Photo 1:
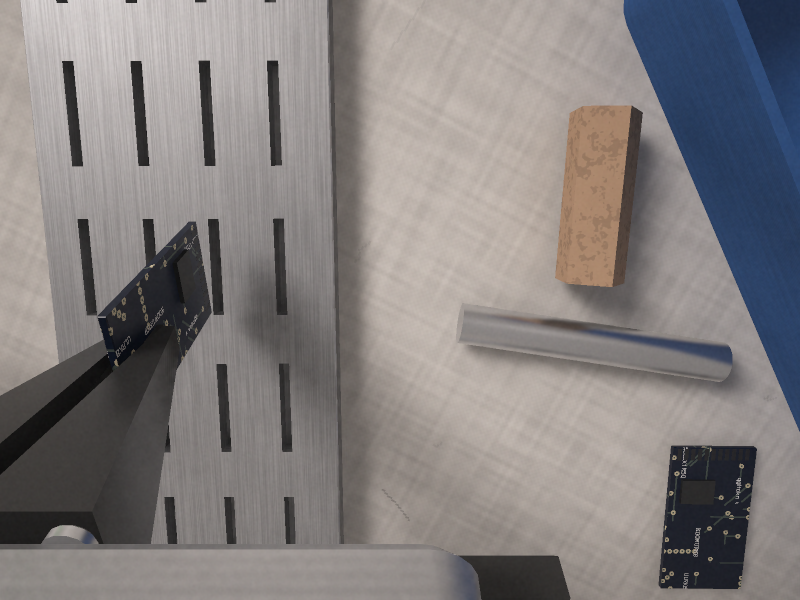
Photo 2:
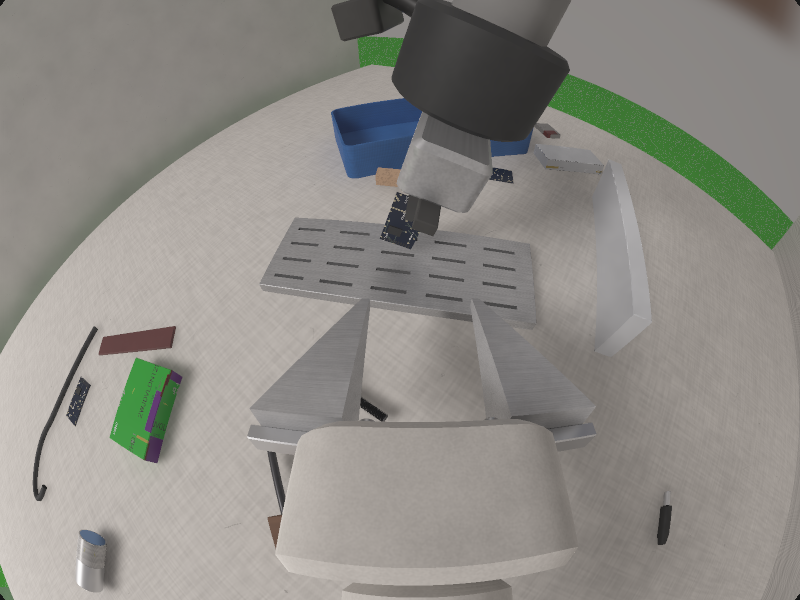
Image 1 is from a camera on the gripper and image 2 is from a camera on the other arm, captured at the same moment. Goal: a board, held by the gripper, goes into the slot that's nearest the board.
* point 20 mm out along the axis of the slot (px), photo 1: [188, 277]
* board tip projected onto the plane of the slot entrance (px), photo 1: [215, 263]
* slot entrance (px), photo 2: [397, 253]
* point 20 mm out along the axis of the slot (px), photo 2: [396, 235]
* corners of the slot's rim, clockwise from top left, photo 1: [207, 218], [218, 218], [223, 315], [213, 315]
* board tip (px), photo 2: [395, 243]
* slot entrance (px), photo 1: [216, 267]

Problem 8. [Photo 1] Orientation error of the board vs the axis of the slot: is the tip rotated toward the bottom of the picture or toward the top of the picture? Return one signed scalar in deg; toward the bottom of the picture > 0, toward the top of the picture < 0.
-17.2

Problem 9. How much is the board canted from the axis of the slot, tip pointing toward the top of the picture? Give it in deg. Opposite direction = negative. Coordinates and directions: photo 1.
+17.2
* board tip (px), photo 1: [201, 268]
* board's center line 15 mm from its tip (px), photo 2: [401, 230]
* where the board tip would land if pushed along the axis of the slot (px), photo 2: [396, 253]
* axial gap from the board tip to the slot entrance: 11.1 mm
